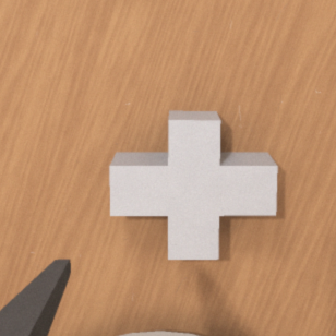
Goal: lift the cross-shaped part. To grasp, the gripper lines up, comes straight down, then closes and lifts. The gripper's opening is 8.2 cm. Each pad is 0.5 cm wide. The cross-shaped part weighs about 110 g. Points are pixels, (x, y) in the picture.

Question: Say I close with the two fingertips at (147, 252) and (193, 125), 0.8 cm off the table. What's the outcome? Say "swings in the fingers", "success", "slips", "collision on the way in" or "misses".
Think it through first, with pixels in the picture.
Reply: Way in: a finger hits the cross-shaped part at (191, 131).
Answer: collision on the way in
